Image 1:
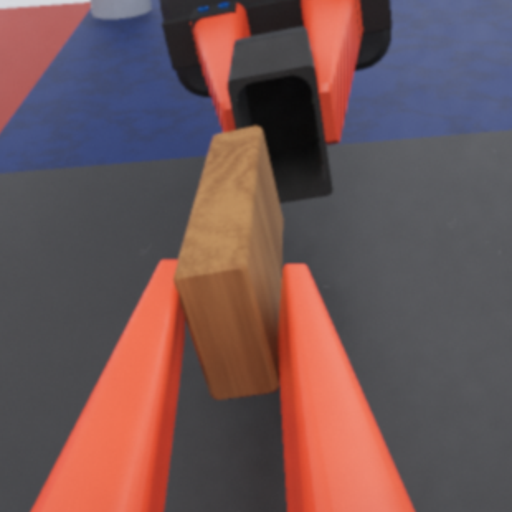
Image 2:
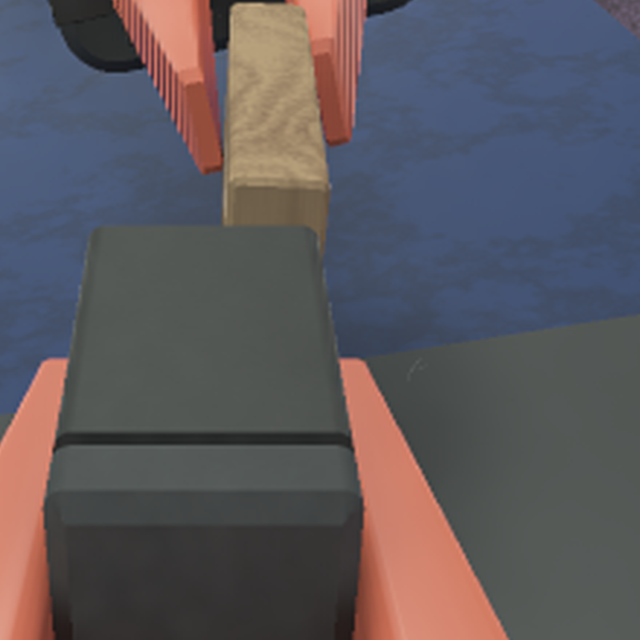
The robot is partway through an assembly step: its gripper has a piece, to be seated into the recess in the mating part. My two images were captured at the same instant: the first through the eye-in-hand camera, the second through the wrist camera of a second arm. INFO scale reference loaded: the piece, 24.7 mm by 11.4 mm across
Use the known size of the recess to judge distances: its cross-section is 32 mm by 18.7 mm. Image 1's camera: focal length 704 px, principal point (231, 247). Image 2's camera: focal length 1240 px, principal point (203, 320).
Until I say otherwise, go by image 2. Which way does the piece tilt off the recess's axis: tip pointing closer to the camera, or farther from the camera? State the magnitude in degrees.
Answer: Farther, 2°
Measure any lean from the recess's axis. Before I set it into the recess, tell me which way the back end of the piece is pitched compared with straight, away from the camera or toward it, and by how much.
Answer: Toward the camera by 2°
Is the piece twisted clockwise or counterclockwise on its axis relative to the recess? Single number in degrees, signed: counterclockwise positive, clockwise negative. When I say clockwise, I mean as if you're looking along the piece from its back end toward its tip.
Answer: +2
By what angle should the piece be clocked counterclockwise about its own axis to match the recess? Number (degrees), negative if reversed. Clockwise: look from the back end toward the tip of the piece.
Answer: -2
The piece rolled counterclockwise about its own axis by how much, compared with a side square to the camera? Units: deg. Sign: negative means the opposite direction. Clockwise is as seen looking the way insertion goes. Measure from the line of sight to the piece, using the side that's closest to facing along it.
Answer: +6
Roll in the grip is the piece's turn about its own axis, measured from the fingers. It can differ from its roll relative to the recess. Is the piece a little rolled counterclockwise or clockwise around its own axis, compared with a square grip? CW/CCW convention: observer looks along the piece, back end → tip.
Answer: Counterclockwise
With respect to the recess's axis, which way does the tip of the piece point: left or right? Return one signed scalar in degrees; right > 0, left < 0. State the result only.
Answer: -1
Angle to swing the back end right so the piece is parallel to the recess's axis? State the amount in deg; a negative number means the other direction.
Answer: -1
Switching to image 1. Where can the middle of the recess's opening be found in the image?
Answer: (281, 140)
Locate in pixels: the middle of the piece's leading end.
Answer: (248, 180)
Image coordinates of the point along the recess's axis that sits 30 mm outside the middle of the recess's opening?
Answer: (284, 192)
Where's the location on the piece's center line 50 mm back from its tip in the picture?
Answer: (232, 301)
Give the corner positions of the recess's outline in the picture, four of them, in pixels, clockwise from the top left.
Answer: (232, 85), (309, 71), (327, 190), (256, 202)
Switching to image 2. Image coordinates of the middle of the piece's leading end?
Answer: (272, 277)
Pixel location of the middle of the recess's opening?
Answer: (203, 380)
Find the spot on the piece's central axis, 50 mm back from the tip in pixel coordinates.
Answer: (264, 105)
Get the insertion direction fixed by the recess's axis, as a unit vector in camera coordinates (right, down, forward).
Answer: [0.00, 0.52, -0.86]
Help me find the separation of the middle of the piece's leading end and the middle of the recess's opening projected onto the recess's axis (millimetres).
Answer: 21.1 mm
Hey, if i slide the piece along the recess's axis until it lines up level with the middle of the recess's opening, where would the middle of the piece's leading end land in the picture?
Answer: (282, 379)
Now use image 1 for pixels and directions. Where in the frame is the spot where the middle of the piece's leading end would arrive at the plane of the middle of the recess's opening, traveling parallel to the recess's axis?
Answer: (250, 144)
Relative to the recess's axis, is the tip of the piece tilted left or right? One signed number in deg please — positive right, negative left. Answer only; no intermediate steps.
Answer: +2
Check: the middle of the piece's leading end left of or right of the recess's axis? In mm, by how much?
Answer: Left, 7.8 mm
